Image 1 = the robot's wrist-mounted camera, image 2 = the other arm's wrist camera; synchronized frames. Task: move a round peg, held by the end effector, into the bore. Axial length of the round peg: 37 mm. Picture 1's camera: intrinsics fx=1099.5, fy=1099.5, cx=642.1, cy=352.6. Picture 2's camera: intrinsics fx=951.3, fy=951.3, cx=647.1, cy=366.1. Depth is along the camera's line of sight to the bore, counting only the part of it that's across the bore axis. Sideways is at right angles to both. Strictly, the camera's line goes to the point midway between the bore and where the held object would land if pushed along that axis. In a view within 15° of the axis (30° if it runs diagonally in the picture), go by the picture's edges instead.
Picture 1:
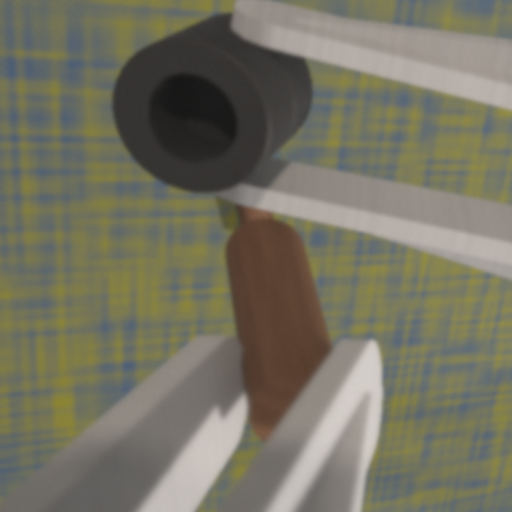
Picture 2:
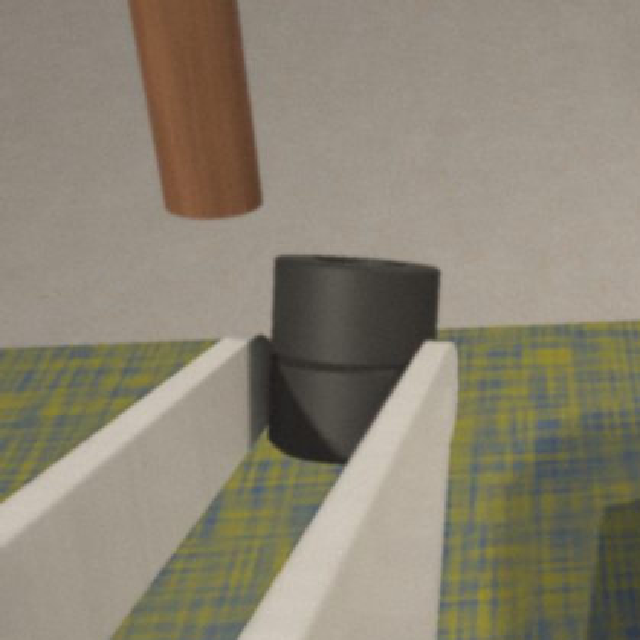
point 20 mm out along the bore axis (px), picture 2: x=368, y=98
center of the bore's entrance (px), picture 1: x=191, y=118
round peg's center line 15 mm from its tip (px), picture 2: x=193, y=64
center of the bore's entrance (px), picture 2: x=359, y=261
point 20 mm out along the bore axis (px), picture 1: x=131, y=160
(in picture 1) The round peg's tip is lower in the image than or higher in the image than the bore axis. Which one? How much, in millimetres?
16.2 mm lower
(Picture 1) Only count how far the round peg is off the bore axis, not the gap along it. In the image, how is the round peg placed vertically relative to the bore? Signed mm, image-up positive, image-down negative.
-16.2 mm
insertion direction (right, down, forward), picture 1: [-0.03, -0.42, 0.90]
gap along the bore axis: 5.8 mm
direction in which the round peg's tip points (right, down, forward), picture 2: [-0.08, 0.87, 0.49]
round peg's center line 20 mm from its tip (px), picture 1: x=281, y=329
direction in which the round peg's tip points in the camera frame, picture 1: [-0.36, -0.52, 0.78]
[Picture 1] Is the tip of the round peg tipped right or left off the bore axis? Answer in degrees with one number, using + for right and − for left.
-19
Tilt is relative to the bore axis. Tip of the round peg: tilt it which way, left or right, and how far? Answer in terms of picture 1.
19° to the right
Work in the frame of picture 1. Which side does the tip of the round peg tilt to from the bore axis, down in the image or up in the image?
up
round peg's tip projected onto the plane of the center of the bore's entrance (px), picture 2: x=213, y=255
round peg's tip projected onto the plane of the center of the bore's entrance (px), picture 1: x=277, y=238
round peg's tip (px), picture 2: x=214, y=203
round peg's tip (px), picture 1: x=265, y=252
